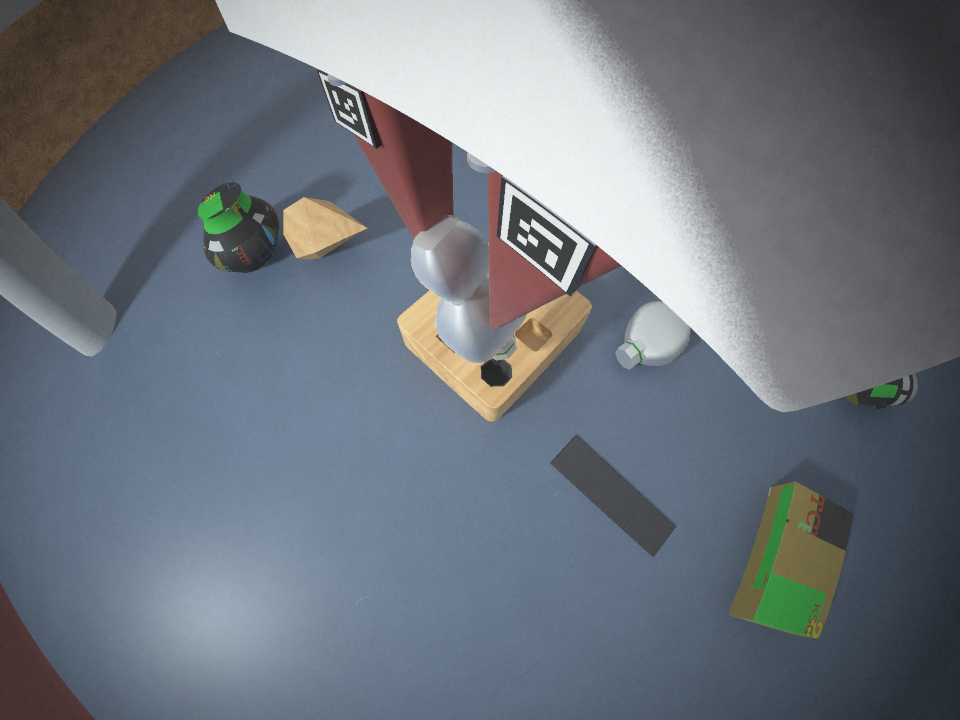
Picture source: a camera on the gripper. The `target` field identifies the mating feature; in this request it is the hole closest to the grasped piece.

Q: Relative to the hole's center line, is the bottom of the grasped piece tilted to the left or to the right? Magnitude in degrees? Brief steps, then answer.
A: Bottom at (502, 346)
50 mm back along its center line: (467, 285)
If it were straight, that would be at (511, 280)
The difference has a component of 43.6 px to the left
At about 3.0 px/mm, that's 43.6 / 3.0 = 14.5 mm
Its rear end leans asin(14.5 / 50) = 17° that way, so its bottom points to the right
Answer: Right, 17 degrees

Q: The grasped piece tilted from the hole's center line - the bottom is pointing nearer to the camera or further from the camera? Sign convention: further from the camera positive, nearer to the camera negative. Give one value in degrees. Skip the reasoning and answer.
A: 3

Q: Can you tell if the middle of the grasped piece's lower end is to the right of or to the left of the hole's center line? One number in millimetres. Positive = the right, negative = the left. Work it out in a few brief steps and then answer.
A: Bottom at (502, 346), hole at (496, 371)
Gap along the axis ≈ 16.7 mm
Pushed straight in, it lands at (499, 361)
Its miss has a component of 2.1 px to the right
Scale that way ≈ 2.09 px/mm
Offset = 2.1 / 2.09 = 1.0 mm
Answer: 1.0

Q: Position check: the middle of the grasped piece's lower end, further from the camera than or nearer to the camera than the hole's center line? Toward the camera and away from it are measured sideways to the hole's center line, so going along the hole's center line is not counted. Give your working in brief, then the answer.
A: Bottom at (502, 346), hole at (496, 371)
Gap along the axis ≈ 16.7 mm
Pushed straight in, it lands at (499, 361)
Its miss has a component of 10.6 px further from the camera
Scale that way ≈ 1.92 px/mm
Offset = 10.6 / 1.92 = 5.5 mm
Answer: Further

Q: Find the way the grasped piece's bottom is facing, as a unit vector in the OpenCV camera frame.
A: [0.28, 0.38, 0.88]
